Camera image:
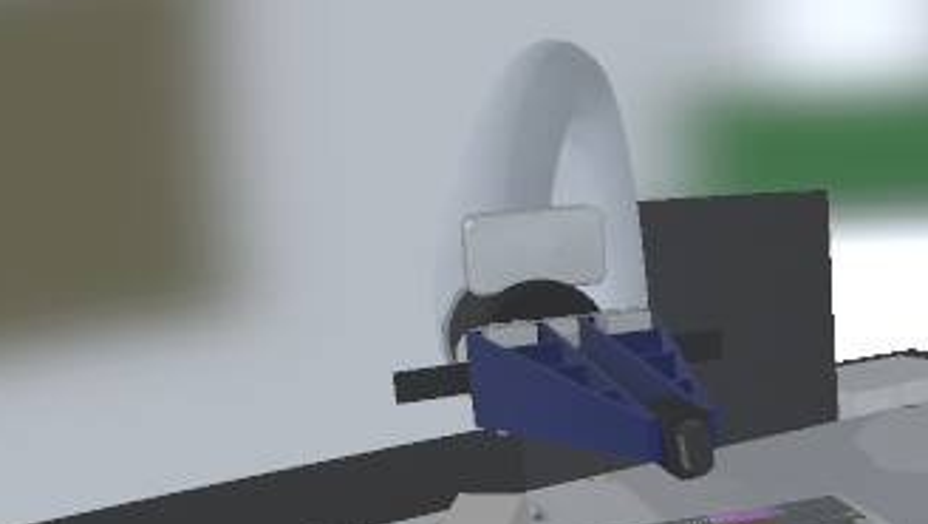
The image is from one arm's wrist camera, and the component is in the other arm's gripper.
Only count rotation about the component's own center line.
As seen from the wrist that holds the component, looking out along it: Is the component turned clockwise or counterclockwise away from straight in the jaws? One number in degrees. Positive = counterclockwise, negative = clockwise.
-7
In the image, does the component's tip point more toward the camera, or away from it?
toward
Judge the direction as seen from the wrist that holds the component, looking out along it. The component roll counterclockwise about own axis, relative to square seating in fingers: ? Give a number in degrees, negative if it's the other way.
-7
